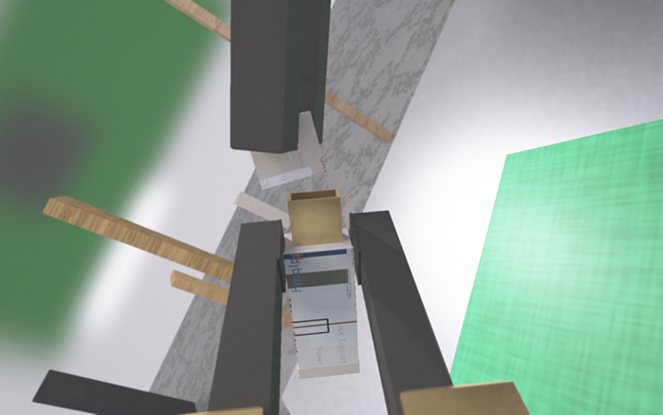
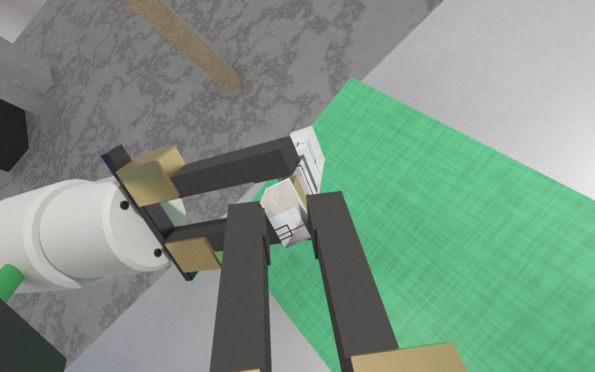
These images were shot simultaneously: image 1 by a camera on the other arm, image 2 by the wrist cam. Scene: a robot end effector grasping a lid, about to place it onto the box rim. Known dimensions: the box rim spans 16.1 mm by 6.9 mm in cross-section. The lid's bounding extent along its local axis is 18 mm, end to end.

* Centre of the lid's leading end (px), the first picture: (293,178)
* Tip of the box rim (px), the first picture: (313,195)
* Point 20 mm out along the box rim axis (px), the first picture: (307,131)
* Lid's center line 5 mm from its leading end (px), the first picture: (289,162)
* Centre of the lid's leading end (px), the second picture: (288,204)
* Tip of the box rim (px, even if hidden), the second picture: (291,209)
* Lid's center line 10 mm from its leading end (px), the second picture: (287,212)
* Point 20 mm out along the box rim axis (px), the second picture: (283,237)
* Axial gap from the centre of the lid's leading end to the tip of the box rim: 0.53 cm
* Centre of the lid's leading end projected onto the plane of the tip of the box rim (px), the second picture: (290,197)
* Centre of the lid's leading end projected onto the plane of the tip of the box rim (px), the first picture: (295,194)

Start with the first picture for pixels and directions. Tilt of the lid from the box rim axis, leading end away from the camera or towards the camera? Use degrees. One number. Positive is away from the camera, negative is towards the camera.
-10.4

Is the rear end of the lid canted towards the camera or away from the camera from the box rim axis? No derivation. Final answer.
Away

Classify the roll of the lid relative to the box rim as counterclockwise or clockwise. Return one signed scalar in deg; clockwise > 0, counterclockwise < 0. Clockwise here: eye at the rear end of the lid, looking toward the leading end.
-6.5

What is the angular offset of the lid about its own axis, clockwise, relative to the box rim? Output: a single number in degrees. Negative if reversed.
-6.5

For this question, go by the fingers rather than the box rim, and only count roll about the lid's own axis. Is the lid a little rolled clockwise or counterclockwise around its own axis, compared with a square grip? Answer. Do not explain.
Counterclockwise

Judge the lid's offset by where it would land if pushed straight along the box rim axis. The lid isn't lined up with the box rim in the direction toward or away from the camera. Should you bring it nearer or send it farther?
Nearer

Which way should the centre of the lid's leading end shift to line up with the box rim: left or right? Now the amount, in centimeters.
0.56 cm right

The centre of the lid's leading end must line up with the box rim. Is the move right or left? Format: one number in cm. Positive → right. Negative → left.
0.56

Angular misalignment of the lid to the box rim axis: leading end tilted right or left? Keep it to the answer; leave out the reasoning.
Right

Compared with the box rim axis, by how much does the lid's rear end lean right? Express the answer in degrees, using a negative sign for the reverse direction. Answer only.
-10.3
